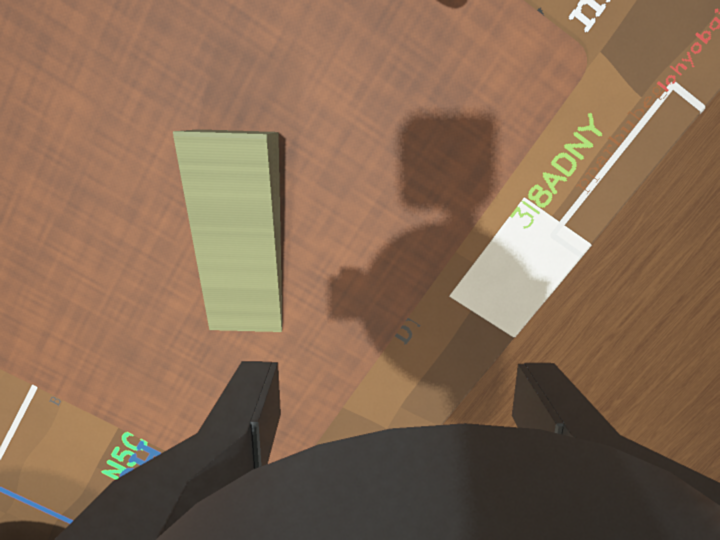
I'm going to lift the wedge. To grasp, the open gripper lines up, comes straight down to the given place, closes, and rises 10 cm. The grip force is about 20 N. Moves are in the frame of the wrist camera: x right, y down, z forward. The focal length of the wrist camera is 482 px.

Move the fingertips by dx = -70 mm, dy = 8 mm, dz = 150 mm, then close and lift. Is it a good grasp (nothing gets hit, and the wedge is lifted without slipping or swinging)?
No.
